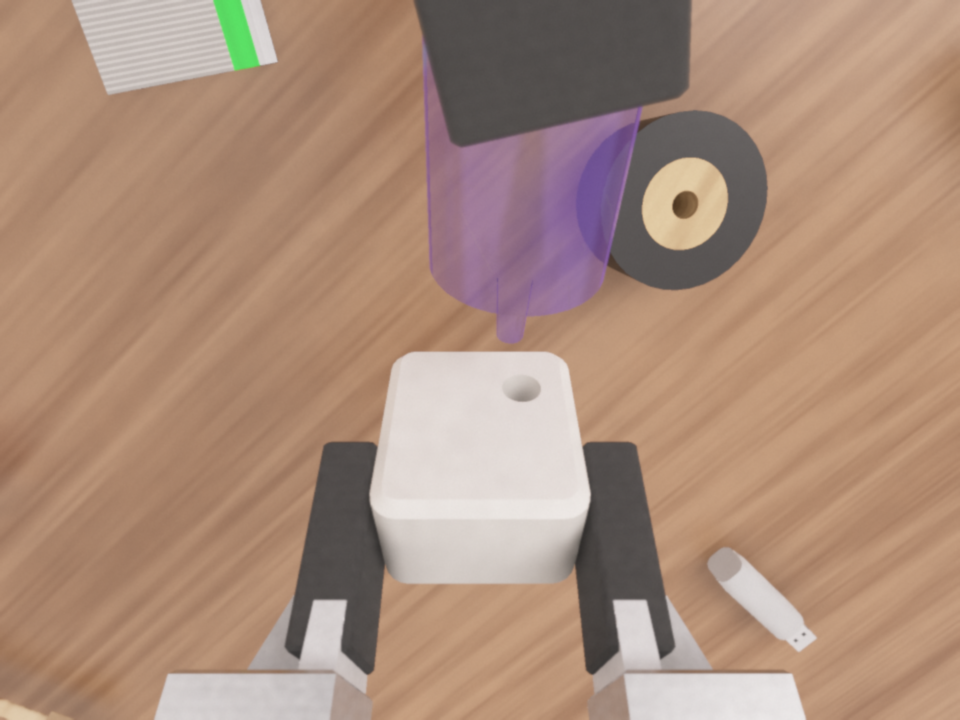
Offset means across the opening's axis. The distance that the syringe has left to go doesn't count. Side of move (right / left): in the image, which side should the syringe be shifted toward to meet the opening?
Right
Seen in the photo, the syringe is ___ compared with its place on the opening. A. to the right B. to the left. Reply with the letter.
B
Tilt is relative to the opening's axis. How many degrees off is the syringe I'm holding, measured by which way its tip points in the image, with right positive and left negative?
-2°
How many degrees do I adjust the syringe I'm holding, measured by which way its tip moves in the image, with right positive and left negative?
2°
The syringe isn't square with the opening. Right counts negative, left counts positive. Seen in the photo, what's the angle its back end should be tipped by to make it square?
2°
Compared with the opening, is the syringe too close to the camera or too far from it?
Too far
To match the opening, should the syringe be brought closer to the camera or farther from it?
Closer
